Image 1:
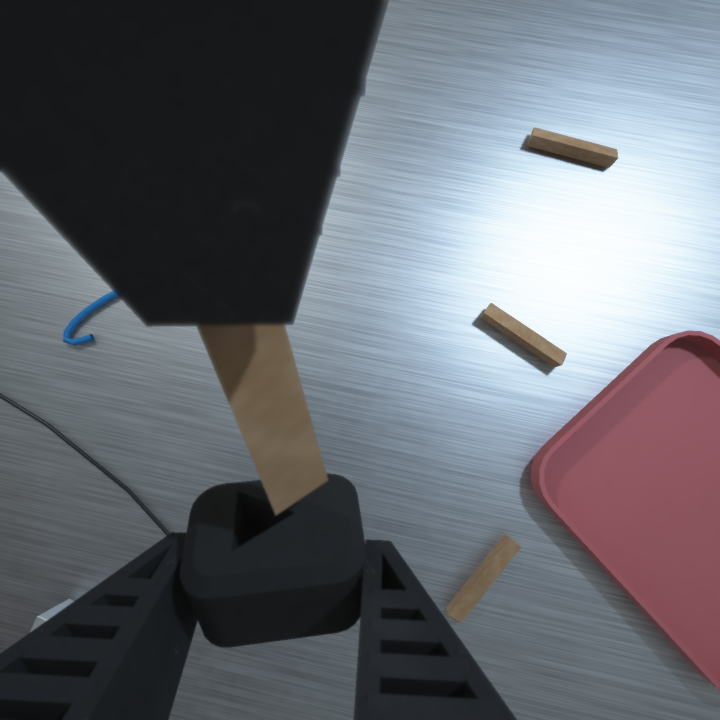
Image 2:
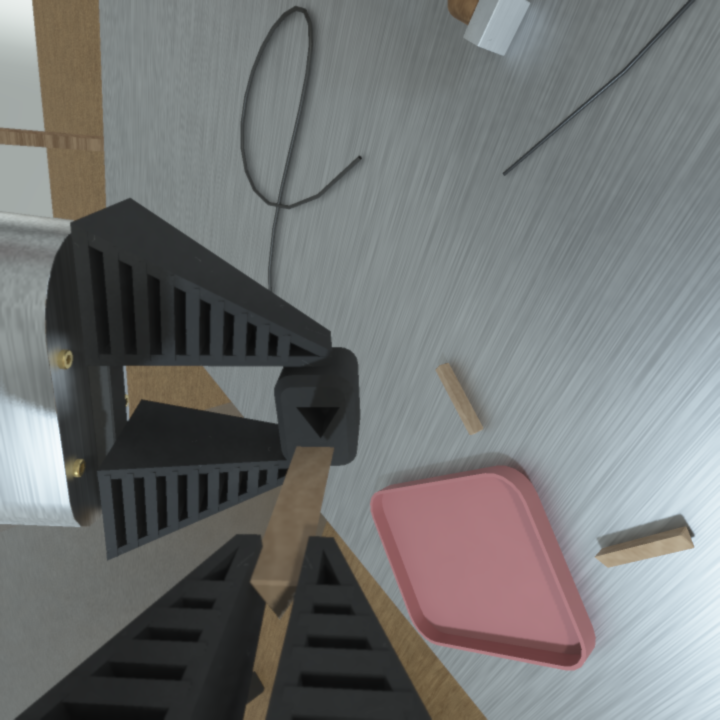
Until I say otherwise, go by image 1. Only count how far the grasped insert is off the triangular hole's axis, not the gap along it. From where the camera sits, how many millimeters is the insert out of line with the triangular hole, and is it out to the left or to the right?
8 mm, to the right

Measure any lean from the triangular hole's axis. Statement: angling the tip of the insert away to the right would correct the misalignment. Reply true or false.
false
